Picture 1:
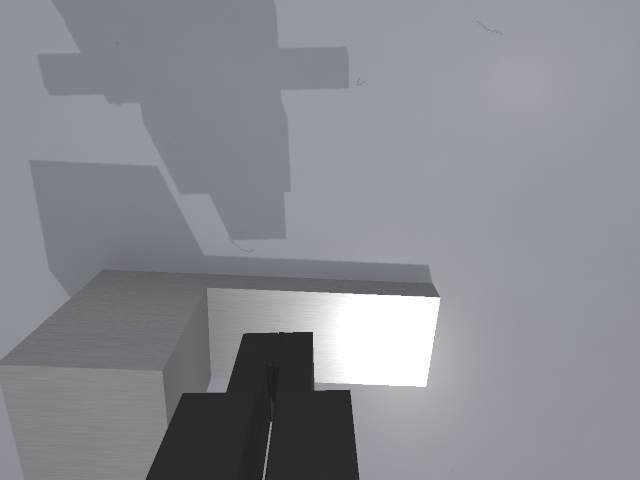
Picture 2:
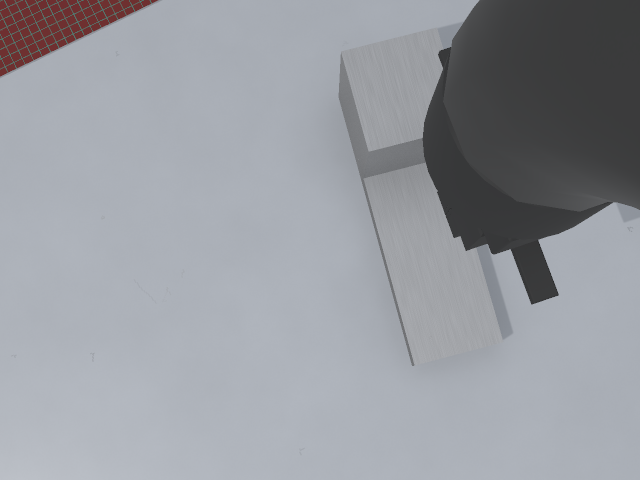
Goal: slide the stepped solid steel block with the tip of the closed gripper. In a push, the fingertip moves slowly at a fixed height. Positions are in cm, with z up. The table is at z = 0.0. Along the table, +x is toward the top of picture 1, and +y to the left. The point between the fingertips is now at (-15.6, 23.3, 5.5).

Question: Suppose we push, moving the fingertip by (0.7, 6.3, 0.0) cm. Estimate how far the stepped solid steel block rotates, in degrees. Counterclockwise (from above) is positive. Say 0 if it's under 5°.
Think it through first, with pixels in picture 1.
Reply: The push goes from (279, 358) to (104, 341).
In picture 1, it goes mostly left.
The center of mass is at (192, 352). Projected to the push's height, it's at (173, 393).
The push's line passes above the center of mass.
Pushing left, above the center of mass, turns it counterclockwise.
Answer: 14
